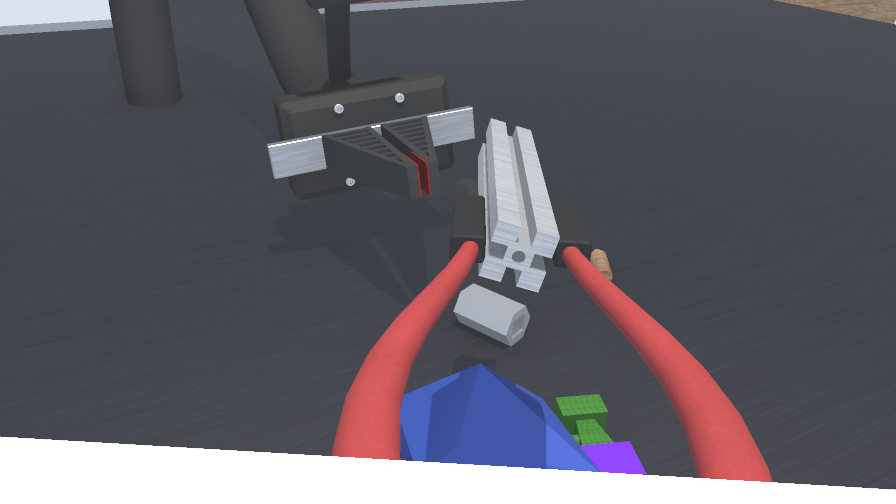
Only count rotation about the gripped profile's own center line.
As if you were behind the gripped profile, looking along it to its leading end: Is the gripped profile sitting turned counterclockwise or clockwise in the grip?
clockwise

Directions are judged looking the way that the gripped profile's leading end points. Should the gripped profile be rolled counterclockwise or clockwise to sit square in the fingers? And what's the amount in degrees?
14° counterclockwise

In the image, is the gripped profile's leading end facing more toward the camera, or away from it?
away

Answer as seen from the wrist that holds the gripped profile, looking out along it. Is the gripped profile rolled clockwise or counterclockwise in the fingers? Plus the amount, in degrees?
14° clockwise

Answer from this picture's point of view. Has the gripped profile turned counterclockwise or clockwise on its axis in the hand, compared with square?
clockwise
